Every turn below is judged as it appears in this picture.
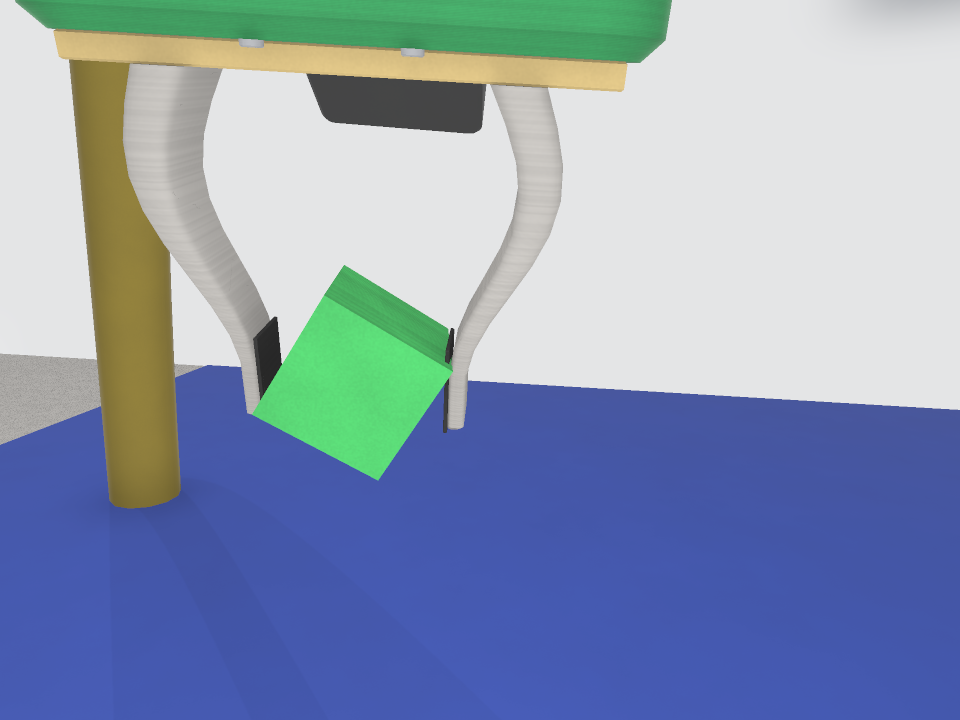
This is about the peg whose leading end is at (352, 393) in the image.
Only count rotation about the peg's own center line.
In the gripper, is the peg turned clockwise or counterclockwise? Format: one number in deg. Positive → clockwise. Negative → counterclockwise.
+31
